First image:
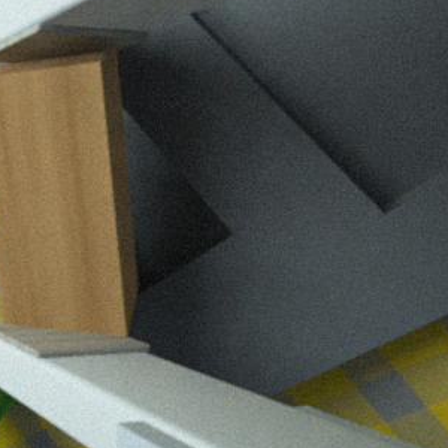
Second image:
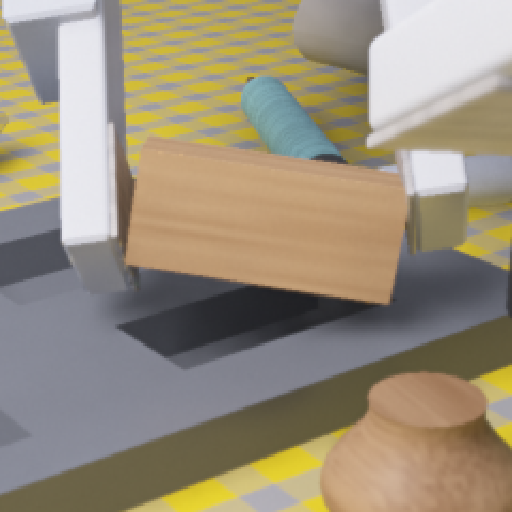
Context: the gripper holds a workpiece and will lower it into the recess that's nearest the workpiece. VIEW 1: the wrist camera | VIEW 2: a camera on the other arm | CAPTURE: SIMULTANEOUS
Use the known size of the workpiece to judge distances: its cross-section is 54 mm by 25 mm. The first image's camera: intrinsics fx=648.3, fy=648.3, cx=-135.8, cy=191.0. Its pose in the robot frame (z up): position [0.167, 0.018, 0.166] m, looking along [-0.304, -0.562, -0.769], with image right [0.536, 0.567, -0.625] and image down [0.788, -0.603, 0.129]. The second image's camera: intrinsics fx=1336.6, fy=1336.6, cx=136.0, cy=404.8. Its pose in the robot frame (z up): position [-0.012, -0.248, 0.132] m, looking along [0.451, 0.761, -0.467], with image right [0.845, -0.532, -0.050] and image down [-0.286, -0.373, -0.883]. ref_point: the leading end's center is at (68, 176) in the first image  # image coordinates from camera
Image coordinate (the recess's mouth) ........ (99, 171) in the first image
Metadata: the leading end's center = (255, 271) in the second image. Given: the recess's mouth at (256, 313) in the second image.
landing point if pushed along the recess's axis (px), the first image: (86, 171)
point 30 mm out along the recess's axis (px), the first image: (48, 186)
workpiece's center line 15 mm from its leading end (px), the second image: (267, 201)
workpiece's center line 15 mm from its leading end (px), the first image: (55, 196)
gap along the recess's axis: 11 mm

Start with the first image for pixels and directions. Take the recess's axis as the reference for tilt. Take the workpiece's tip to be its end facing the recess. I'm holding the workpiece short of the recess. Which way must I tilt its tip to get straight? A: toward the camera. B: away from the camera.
A

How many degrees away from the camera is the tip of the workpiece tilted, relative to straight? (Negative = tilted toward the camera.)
8°
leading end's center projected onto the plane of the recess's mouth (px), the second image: (256, 319)

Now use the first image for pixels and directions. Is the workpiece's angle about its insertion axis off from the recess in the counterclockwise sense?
No.

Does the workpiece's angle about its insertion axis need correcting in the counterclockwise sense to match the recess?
Yes.
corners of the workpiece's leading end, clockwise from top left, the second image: (133, 241), (376, 279), (388, 304), (124, 264)
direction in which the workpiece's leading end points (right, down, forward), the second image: [-0.14, 0.94, 0.31]

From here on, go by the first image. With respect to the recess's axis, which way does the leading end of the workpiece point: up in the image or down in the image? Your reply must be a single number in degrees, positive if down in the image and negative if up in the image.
-12

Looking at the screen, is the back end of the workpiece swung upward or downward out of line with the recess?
downward

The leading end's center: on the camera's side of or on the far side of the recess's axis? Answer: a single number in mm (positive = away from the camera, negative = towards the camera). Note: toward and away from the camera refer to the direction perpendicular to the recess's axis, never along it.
3
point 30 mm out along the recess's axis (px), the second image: (255, 180)

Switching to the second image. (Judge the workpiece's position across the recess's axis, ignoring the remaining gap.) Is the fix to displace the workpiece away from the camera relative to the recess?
Yes
